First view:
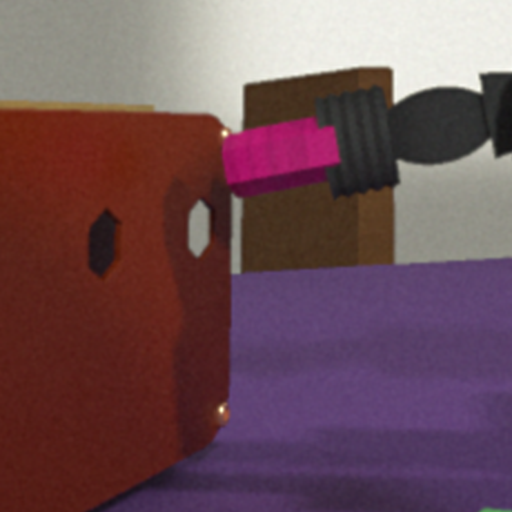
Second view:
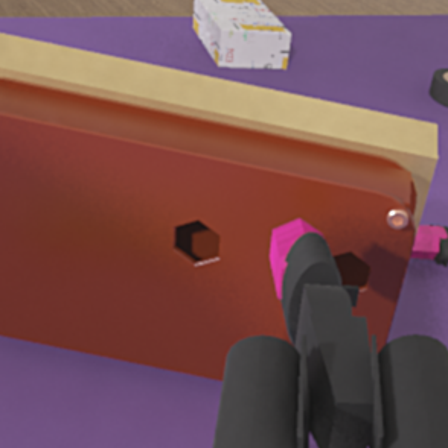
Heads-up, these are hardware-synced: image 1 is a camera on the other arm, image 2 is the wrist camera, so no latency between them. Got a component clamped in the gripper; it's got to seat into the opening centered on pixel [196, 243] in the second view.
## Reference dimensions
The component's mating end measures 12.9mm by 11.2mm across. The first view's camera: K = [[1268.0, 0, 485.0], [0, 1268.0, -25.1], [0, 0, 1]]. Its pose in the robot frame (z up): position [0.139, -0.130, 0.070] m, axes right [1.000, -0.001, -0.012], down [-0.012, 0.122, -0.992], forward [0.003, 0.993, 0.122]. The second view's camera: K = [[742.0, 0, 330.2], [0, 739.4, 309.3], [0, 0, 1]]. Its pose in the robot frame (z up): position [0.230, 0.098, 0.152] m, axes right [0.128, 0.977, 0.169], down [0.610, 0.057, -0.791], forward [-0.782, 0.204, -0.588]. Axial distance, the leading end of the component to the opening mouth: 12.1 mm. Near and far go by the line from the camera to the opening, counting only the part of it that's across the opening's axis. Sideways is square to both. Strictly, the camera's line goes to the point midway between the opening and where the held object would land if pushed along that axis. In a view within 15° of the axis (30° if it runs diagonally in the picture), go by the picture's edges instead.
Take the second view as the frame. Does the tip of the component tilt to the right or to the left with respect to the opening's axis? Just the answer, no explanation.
Left
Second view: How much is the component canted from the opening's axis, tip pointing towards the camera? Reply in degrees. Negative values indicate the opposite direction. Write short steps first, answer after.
Tip at (295, 244)
50 mm back along its center line: (328, 356)
If it were straight, that would be at (252, 390)
The difference has a component of 51.4 px nearer to the camera
At about 4.47 px/mm, that's 51.4 / 4.47 = 11.5 mm
Its tail end leans asin(11.5 / 50) = 13° that way, so its tip points further from the camera
=> -13
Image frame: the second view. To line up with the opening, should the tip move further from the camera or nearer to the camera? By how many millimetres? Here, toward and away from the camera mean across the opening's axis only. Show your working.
The second view: tip at (295, 244), opening at (196, 243)
The first view: tip at (230, 166), opening at (106, 244)
Let g be the gap along the axis, d the offset away from the second view's camera, and s the offset to the right in the second view
s ≈ 21.7 mm
In the second view it looks -10.0 mm out along the axis: 0.57 g + 0.82 d - 0.08 s = -10.0
In the first view it looks 22.5 mm out along the axis: 0.86 g - 0.07 d + 0.5 s = 22.5
Solving: g = 12.0 mm, d = -18.5 mm
=> Further, 18.5 mm
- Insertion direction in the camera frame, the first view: [-0.97, 0.04, 0.24]
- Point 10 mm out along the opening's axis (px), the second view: (185, 264)
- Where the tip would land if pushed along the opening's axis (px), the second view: (303, 218)
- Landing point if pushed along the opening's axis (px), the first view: (174, 167)
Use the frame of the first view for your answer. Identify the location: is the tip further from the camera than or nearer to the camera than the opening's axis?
Further
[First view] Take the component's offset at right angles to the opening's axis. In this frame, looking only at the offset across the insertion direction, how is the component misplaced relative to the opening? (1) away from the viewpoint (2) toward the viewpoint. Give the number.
1
